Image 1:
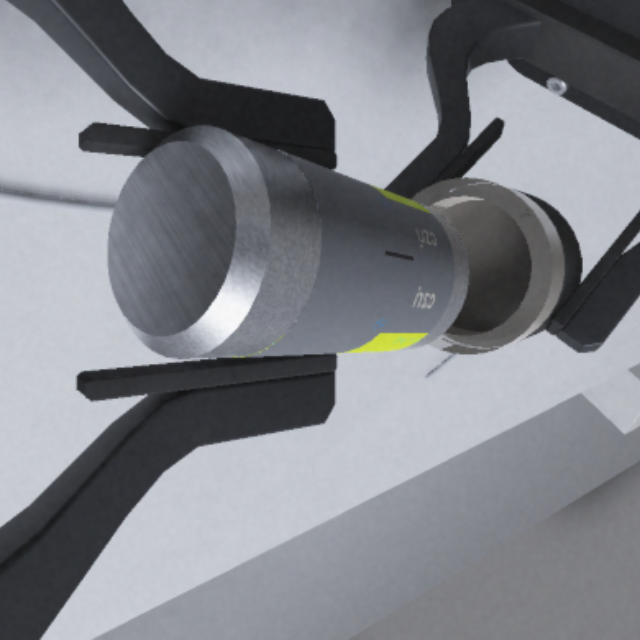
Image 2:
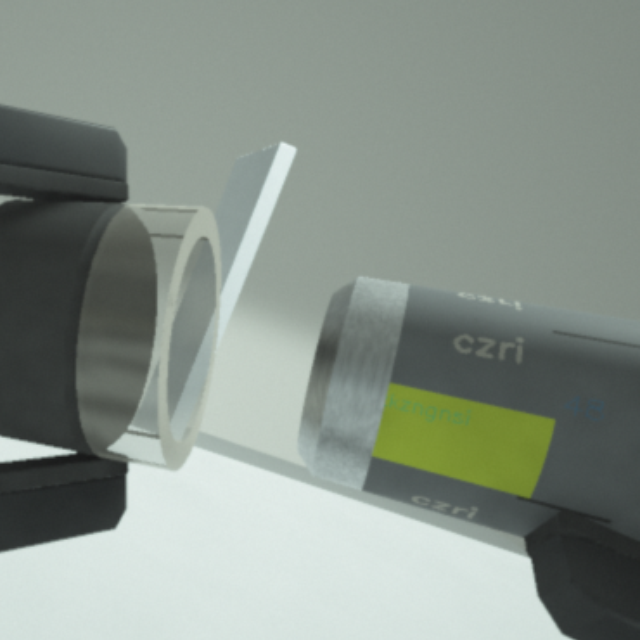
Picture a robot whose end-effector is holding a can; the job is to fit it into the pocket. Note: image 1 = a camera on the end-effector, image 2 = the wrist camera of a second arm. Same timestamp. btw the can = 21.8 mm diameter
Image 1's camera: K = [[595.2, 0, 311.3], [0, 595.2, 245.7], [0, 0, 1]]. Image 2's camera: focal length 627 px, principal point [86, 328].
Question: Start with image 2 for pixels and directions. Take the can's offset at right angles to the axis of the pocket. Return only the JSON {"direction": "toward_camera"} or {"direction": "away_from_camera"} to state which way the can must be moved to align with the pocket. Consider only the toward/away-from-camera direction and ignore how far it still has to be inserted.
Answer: {"direction": "toward_camera"}
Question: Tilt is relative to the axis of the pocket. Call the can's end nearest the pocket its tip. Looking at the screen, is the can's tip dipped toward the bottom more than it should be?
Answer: No
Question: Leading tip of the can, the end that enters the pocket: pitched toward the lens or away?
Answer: Away
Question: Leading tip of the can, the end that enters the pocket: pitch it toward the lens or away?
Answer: Toward the lens
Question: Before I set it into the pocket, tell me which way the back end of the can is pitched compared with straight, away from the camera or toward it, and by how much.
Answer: Toward the camera by 3°
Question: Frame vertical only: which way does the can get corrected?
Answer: Toward the top
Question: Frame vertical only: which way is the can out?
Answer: Toward the bottom
